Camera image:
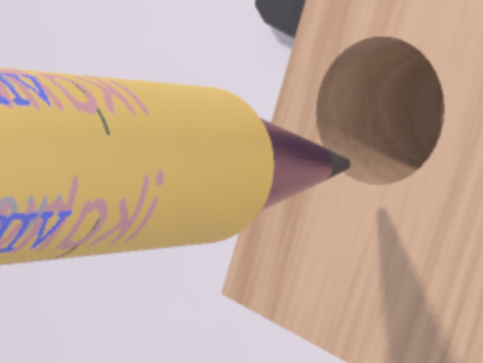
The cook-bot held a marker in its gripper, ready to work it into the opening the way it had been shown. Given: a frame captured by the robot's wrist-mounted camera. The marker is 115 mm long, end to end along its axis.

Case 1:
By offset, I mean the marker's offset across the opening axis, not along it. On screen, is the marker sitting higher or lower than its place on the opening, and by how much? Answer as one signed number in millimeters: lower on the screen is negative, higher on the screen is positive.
-7.0 mm
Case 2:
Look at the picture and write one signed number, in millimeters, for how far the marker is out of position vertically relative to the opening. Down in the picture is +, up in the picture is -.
+7.0 mm
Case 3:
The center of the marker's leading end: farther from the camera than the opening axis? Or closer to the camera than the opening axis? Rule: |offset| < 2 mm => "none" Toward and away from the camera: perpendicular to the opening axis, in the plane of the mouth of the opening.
none
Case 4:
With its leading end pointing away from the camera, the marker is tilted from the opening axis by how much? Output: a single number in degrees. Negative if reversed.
11
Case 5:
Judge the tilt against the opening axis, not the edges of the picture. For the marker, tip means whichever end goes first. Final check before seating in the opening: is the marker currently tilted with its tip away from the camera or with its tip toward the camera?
It is tilted with its tip 11° away from the camera.
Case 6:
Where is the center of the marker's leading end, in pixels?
(344, 164)
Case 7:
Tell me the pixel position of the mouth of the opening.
(377, 110)
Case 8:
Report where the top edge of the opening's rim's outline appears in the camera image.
(379, 36)
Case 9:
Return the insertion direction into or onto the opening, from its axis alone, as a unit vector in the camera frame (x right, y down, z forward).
[0.71, 0.00, 0.71]
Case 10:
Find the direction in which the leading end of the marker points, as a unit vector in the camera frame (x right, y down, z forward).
[0.56, 0.00, 0.83]
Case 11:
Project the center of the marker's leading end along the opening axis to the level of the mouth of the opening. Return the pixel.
(380, 163)
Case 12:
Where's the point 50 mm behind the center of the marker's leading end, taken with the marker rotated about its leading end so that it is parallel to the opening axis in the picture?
(64, 165)
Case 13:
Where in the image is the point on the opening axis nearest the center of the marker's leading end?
(342, 109)
